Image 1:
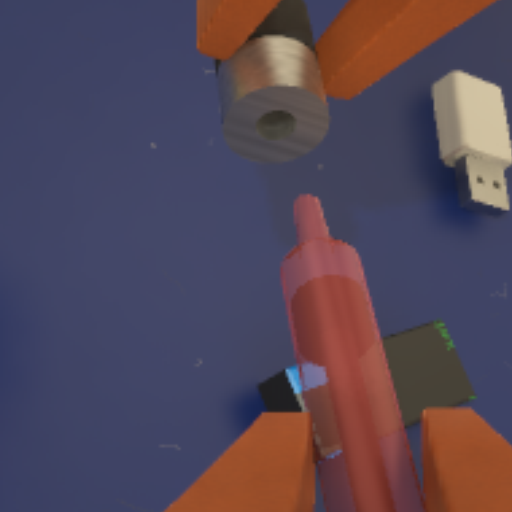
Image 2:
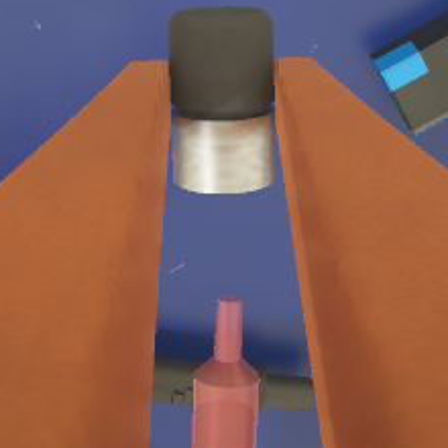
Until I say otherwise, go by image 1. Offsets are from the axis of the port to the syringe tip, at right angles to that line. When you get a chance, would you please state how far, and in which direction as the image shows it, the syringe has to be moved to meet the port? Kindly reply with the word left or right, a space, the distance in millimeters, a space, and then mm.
left 2.1 mm

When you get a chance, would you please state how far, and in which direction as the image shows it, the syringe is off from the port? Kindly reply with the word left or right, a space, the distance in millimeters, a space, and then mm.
right 2.1 mm

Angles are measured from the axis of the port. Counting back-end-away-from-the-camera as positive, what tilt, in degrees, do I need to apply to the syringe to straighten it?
9 degrees

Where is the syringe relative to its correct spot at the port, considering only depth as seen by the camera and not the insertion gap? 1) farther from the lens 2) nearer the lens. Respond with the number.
2
